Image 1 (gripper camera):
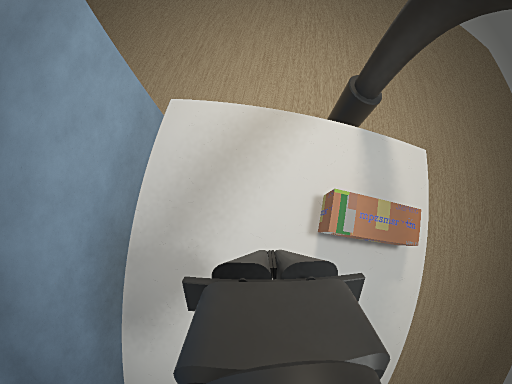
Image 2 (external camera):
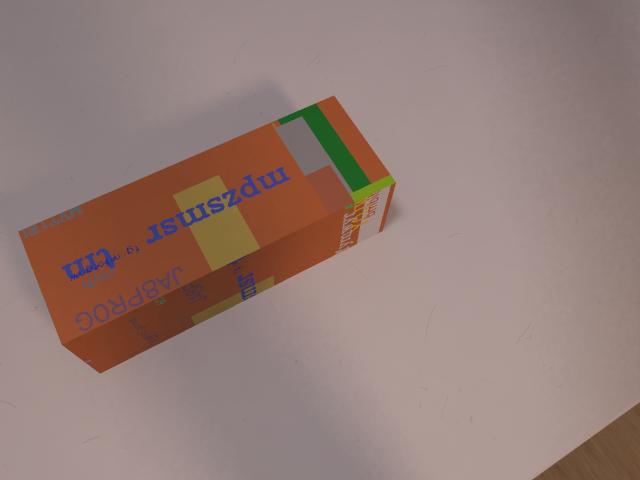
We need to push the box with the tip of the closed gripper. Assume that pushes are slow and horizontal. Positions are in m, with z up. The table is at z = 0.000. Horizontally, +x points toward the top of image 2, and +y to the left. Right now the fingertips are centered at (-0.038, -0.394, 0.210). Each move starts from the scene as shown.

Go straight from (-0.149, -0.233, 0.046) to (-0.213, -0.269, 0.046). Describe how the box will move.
It slides, and turns counterclockwise by about 25° (seen from above).

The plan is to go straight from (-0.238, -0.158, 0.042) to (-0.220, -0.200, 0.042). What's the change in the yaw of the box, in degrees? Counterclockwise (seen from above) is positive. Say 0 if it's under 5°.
0

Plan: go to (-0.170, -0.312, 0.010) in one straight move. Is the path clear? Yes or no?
No

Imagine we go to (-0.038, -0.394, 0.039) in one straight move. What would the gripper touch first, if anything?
Nothing
